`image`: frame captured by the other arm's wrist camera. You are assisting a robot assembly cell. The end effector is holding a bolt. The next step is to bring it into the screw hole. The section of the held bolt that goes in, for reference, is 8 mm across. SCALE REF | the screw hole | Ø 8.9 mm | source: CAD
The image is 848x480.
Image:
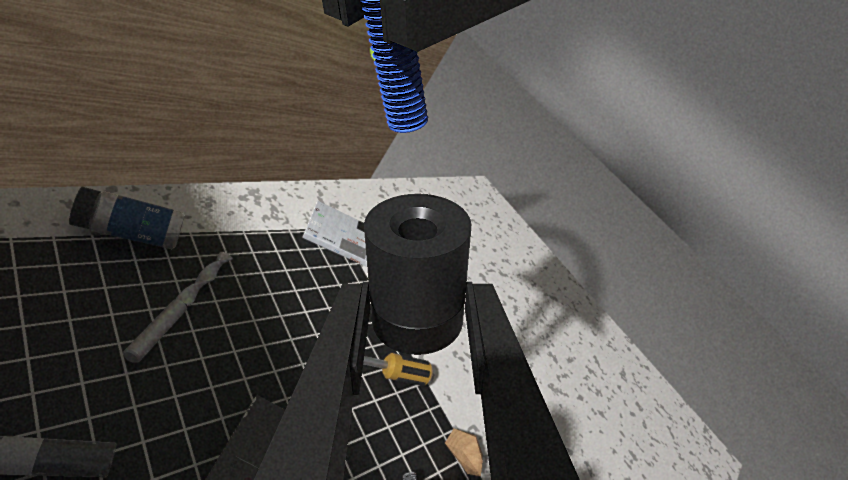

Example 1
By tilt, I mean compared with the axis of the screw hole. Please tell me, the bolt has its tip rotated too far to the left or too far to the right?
Too far to the right.
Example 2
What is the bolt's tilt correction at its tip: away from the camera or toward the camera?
The tip needs 3.4° toward the camera.
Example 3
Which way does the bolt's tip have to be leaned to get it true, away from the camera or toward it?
Toward
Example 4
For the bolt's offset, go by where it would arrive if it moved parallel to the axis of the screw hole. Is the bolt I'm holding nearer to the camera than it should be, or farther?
It's nearer than it should be.
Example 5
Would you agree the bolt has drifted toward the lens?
Yes
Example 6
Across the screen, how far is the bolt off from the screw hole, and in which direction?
2 mm to the left
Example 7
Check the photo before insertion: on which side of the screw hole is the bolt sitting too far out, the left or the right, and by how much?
The left, 2 mm
